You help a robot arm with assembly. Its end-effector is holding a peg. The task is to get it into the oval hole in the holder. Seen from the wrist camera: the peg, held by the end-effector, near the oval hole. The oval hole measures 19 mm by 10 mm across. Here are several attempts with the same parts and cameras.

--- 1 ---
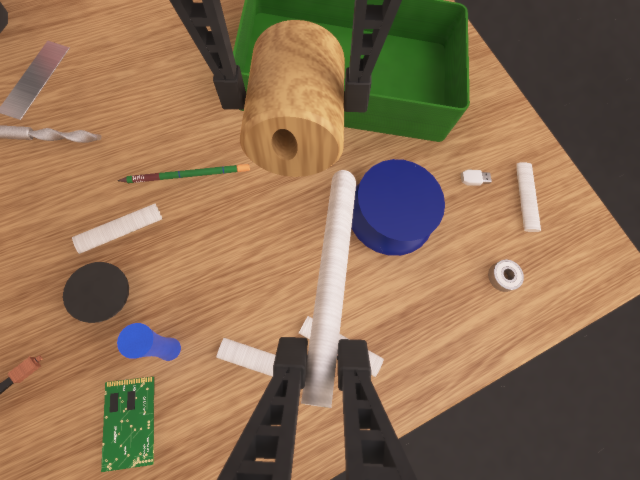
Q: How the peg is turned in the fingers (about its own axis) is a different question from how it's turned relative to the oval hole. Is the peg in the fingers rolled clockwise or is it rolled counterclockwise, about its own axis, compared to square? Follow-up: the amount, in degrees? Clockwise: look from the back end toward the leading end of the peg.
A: 4° counterclockwise
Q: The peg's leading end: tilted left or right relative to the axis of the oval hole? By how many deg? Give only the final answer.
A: 5° right
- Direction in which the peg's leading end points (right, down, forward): [0.14, -0.91, 0.40]
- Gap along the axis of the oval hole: 11 mm

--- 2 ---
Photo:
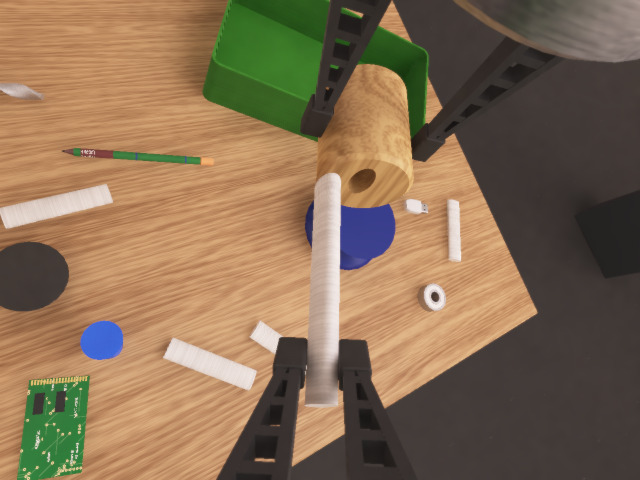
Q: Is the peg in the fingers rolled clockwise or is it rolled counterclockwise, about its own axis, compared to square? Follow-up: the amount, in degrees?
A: 15° clockwise
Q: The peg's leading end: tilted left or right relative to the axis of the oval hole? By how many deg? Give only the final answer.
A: 0°
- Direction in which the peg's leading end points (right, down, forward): [0.04, -0.89, 0.45]
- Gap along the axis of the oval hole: 5 mm

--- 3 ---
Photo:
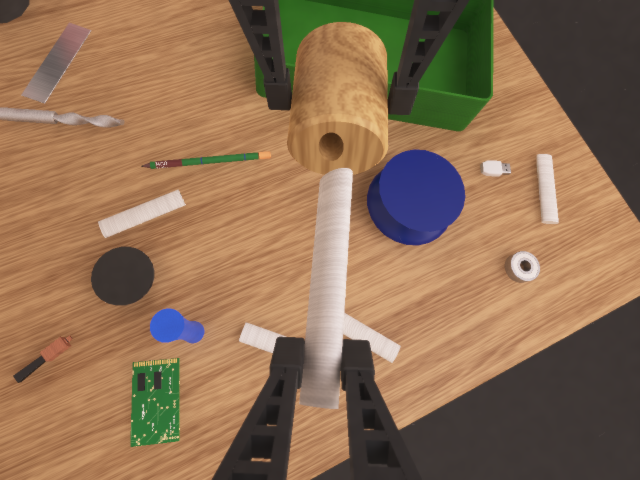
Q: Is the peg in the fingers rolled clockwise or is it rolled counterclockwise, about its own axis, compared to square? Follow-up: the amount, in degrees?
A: 31° clockwise
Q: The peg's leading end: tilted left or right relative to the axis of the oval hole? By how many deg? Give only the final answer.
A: 1° right
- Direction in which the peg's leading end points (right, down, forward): [0.09, -0.93, 0.35]
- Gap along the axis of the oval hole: 14 mm
